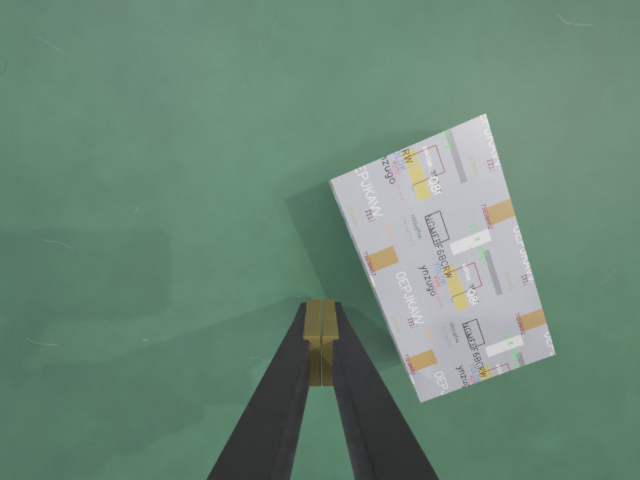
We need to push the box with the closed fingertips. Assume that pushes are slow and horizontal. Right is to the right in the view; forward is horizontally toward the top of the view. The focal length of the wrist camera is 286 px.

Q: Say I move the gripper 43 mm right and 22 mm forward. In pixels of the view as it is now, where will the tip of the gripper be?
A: (411, 275)

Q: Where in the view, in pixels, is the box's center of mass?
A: (434, 262)

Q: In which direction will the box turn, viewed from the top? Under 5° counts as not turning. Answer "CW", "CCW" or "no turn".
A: no turn

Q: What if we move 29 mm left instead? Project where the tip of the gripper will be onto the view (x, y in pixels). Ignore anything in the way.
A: (261, 319)
